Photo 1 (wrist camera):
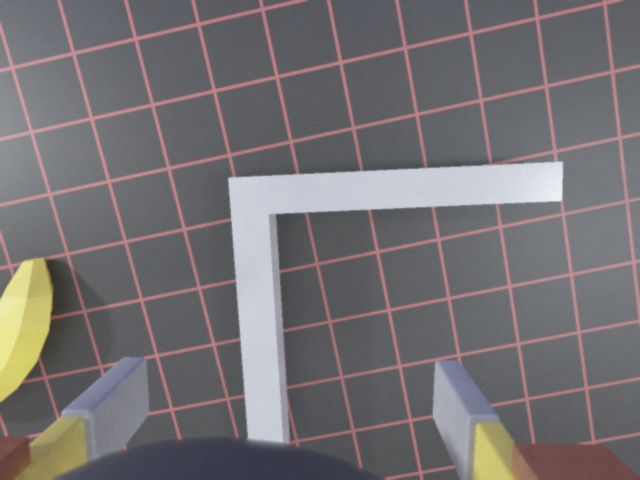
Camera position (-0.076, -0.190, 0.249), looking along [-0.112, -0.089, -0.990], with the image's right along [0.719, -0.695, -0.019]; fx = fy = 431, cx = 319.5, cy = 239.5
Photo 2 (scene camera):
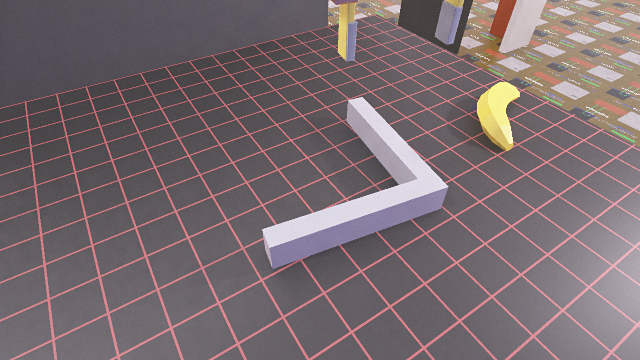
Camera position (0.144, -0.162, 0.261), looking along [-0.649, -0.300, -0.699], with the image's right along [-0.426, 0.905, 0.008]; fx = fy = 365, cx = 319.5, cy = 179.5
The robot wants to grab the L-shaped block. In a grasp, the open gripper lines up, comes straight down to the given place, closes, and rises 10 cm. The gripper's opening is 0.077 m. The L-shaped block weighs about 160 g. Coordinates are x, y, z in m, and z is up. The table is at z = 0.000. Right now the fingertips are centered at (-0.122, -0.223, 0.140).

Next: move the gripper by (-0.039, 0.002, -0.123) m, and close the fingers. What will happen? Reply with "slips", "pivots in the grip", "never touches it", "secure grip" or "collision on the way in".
secure grip
